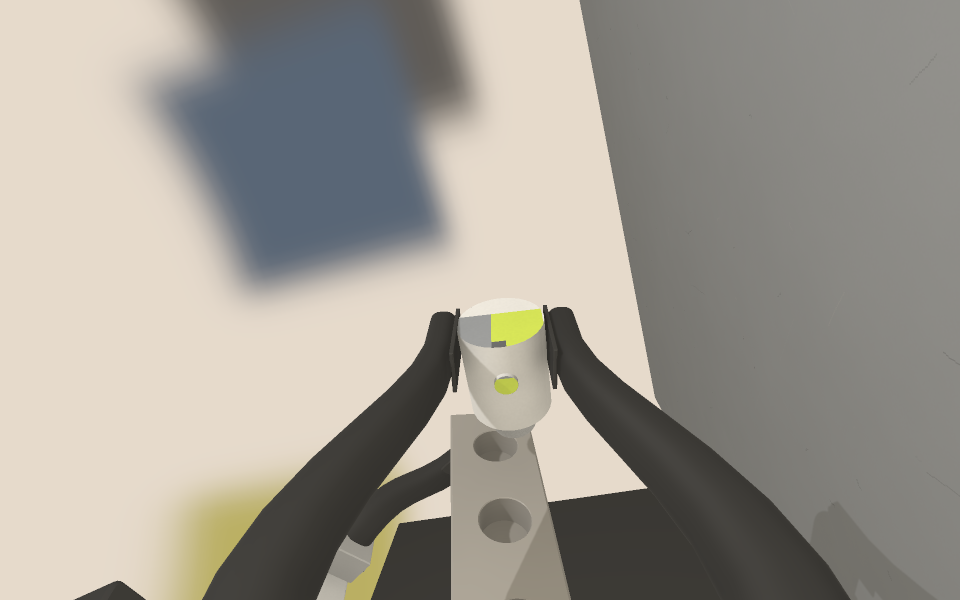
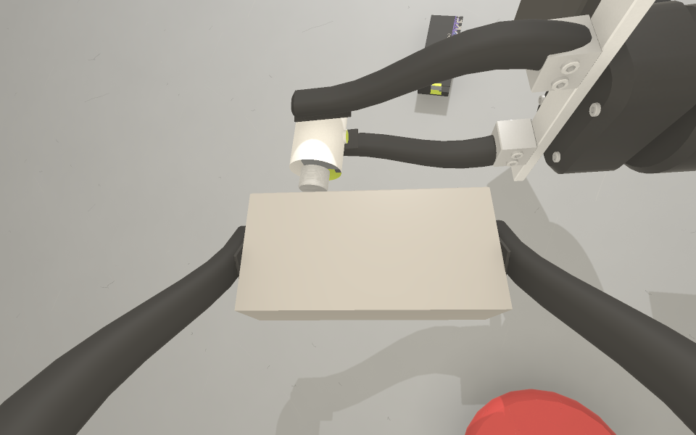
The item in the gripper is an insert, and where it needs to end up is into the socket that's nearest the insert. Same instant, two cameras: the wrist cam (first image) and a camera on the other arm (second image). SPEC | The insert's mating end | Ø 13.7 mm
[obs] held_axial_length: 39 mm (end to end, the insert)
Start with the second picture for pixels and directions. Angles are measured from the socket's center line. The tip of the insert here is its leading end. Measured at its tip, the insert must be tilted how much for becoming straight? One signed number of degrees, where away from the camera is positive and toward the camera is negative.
-9°

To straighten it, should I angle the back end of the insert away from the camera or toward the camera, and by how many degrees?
Away from the camera, 9 degrees

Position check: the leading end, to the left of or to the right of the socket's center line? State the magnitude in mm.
5 mm right

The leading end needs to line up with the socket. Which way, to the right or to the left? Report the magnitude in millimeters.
5 mm left

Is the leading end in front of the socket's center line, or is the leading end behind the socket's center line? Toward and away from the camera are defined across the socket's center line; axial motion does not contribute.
Behind
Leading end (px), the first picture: (514, 422)
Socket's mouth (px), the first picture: (495, 445)
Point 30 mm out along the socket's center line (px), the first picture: (495, 369)
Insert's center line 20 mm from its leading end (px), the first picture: (507, 374)
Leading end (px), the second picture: (313, 189)
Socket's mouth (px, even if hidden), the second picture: (301, 207)
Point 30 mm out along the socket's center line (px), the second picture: (305, 150)
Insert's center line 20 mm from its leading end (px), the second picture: (318, 150)
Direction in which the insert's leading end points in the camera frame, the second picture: [-0.10, 0.96, -0.26]
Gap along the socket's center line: 12 mm
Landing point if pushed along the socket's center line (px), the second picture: (311, 213)
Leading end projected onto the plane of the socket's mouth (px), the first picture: (514, 451)

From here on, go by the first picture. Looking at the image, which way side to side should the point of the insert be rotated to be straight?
Left
